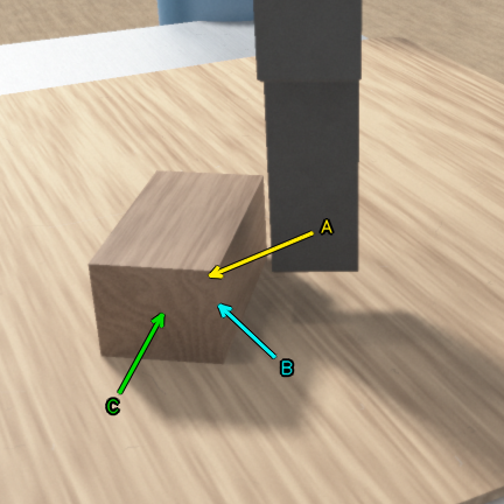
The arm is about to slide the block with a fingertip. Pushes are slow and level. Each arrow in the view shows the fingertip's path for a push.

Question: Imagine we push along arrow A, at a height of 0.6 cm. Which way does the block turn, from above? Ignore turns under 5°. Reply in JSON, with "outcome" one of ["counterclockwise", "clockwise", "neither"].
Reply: {"outcome": "counterclockwise"}
